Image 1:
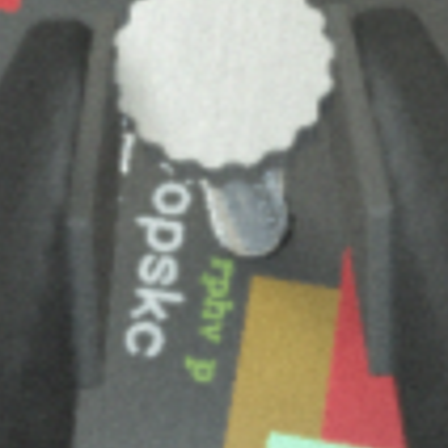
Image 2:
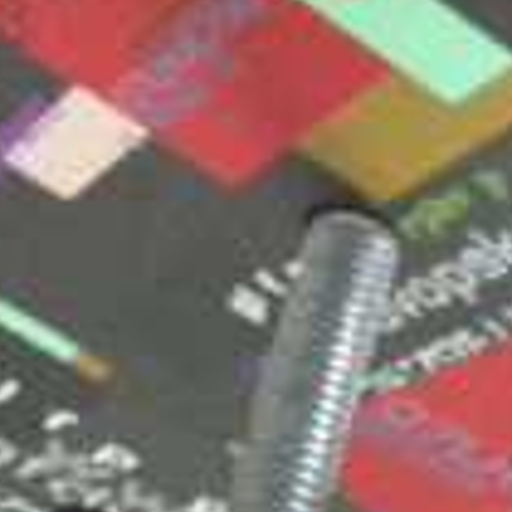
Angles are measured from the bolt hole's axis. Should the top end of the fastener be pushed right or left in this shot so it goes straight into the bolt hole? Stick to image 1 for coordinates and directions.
Right.
